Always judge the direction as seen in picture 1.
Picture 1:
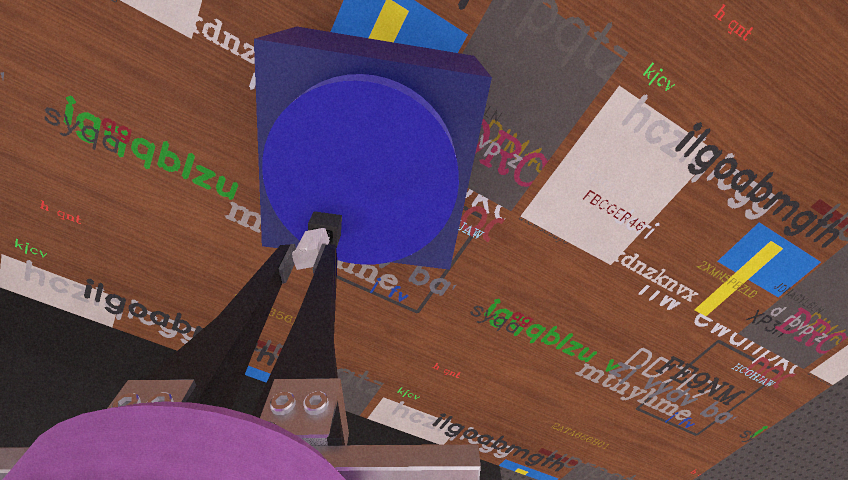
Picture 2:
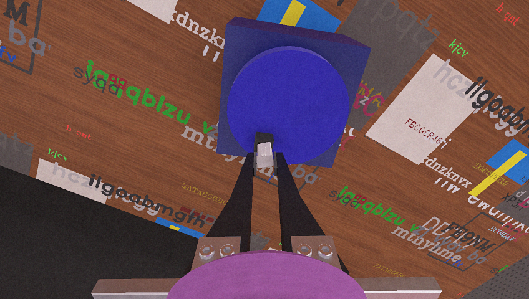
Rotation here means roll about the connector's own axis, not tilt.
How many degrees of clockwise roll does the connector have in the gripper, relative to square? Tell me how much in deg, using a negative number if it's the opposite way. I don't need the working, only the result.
-11
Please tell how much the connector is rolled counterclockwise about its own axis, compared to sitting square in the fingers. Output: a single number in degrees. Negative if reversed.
11
